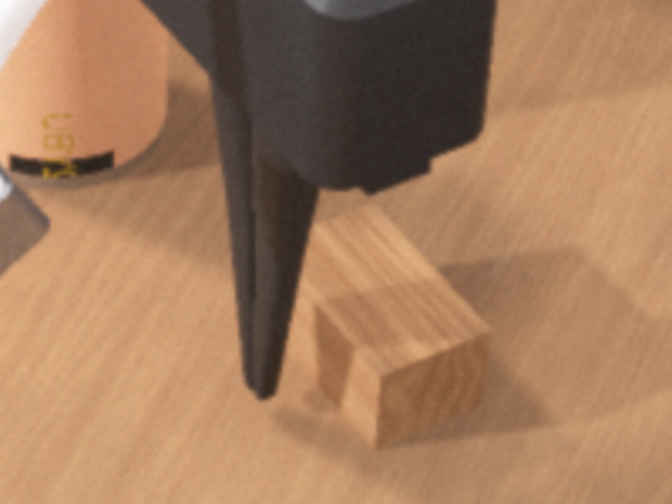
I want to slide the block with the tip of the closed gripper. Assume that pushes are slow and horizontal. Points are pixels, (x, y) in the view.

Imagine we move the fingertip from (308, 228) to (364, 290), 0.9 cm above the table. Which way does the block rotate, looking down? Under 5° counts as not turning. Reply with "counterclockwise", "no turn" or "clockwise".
clockwise
